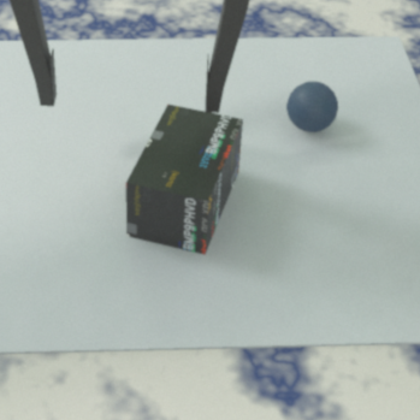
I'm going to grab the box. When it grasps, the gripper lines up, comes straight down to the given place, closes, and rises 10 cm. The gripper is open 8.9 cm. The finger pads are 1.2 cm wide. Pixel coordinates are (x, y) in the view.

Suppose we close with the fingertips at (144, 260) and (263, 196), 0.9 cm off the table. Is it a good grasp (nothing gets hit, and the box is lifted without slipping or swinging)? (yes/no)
no
